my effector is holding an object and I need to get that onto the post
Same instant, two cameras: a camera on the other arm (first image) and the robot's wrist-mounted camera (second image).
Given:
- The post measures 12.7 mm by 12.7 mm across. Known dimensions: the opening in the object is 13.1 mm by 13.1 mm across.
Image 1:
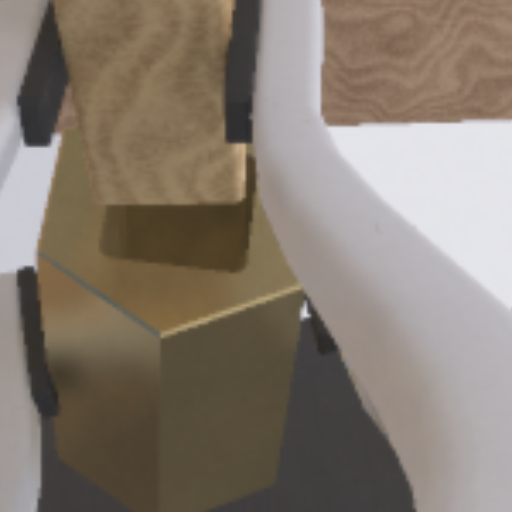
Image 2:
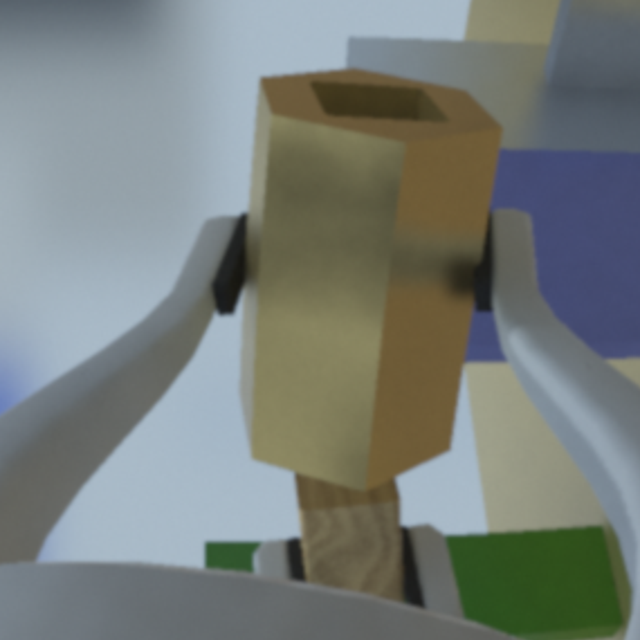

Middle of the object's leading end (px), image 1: (180, 204)
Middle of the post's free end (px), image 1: (172, 146)
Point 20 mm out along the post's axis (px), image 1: (193, 284)
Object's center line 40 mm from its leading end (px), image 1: (173, 413)
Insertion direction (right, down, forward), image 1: [0.04, -0.68, -0.73]
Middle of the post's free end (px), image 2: (344, 473)
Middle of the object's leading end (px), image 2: (341, 424)
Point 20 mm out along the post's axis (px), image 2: (336, 341)
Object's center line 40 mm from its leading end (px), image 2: (376, 106)
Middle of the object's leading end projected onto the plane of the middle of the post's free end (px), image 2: (344, 473)
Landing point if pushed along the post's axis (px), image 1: (171, 146)
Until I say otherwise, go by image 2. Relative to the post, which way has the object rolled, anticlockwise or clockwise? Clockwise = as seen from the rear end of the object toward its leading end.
Anticlockwise
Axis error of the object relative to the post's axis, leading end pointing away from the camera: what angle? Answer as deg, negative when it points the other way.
-4
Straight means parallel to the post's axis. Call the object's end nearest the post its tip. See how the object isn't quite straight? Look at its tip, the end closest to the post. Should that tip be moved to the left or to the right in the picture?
Right
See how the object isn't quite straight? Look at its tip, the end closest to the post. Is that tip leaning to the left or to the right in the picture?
Left
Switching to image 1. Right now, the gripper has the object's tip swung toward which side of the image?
Right
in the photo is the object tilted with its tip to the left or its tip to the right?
right
